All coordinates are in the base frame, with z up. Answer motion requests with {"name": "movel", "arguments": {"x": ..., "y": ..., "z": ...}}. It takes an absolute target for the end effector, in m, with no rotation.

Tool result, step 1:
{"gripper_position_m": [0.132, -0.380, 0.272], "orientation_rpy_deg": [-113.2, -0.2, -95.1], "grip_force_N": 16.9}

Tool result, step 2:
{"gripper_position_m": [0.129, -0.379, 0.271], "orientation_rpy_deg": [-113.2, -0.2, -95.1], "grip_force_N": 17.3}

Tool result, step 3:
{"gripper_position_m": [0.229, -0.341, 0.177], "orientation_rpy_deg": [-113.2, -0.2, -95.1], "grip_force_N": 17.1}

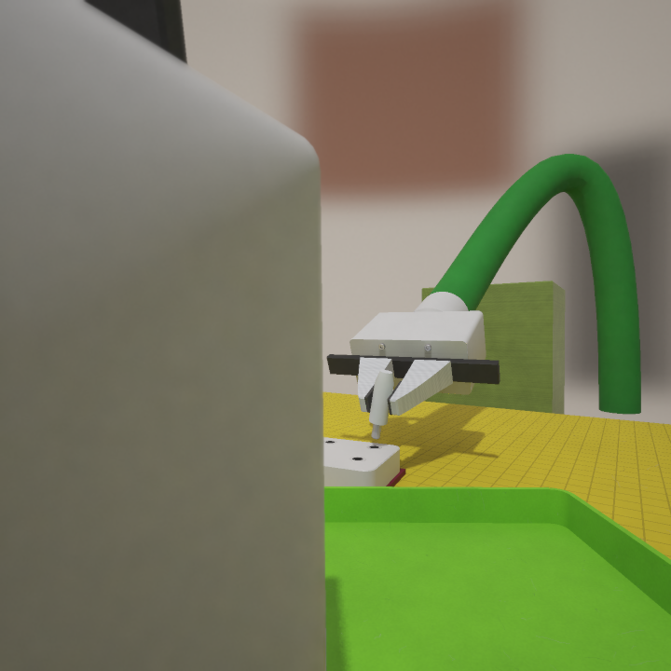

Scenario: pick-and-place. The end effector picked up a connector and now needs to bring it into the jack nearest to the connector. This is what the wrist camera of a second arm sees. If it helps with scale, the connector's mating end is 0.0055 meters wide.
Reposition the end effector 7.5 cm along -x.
{"name": "movel", "arguments": {"x": 0.154, "y": -0.341, "z": 0.177}}

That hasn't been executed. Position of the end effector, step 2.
[0.129, -0.379, 0.271]
